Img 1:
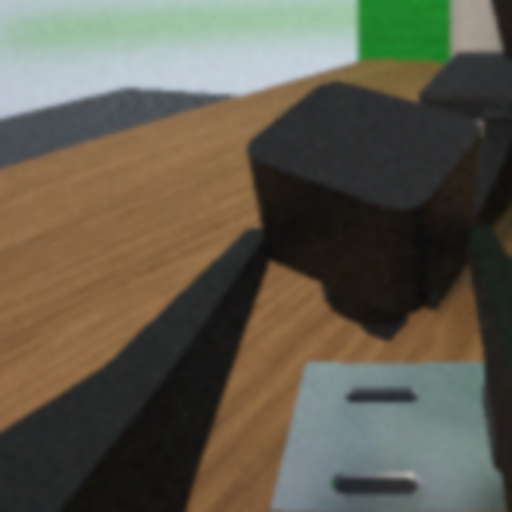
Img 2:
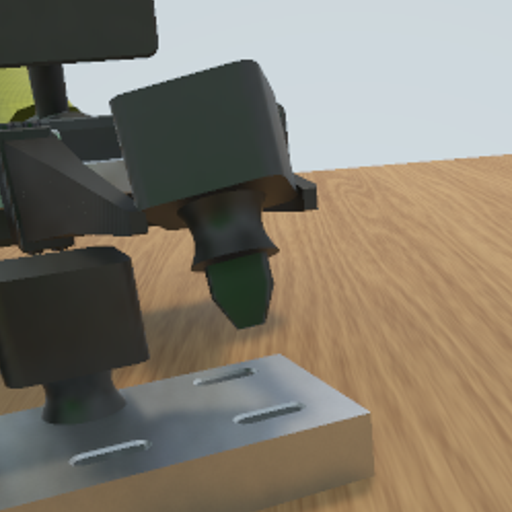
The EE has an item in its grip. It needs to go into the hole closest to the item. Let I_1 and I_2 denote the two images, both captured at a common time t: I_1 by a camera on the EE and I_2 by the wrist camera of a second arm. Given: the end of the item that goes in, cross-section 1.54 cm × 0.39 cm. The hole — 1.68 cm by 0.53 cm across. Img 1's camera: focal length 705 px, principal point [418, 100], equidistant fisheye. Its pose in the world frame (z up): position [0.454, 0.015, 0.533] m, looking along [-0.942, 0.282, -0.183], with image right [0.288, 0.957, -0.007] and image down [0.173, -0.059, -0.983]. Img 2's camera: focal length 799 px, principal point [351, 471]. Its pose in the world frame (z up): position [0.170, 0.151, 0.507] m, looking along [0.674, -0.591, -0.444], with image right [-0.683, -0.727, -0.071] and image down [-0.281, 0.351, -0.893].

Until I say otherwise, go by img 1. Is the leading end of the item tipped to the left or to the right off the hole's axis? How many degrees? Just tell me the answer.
right, 1.4°

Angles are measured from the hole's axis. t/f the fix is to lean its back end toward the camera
false

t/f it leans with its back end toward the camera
true

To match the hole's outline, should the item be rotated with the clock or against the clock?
against

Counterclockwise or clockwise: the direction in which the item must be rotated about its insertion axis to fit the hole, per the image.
counterclockwise

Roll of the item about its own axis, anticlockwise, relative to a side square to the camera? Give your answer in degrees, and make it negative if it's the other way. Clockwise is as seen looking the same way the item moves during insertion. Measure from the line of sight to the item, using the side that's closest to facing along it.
-33.7

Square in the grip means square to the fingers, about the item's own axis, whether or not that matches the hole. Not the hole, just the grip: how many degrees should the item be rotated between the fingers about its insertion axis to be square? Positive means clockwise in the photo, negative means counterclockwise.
-29.0°

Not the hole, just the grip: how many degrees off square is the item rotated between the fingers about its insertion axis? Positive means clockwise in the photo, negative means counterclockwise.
29.0°

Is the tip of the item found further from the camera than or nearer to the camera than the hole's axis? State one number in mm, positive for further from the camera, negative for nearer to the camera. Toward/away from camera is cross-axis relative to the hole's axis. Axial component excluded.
-5.6

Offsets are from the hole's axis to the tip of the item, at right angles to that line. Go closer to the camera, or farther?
Farther.

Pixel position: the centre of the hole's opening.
[381, 395]

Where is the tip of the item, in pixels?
[377, 334]

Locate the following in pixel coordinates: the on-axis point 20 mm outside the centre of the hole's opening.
[379, 322]

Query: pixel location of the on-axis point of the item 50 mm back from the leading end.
[364, 149]

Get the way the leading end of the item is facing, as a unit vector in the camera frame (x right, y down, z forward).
[0.01, 0.85, 0.53]

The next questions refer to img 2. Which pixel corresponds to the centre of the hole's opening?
[269, 412]

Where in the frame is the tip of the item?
[251, 326]

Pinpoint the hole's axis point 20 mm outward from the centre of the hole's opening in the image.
[259, 332]

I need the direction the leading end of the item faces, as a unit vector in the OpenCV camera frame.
[0.23, 0.97, 0.11]

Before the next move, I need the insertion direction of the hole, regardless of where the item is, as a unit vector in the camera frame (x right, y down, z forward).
[0.07, 0.89, 0.44]

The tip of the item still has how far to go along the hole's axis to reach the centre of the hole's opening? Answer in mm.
20.0 mm

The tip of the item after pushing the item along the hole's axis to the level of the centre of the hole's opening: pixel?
[261, 405]

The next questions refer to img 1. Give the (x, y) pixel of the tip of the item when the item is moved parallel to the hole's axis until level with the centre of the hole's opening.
[380, 408]

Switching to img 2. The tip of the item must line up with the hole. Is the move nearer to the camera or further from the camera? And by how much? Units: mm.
nearer, 5.4 mm

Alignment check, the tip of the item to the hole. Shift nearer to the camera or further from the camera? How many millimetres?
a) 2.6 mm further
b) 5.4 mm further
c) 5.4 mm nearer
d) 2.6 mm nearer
c
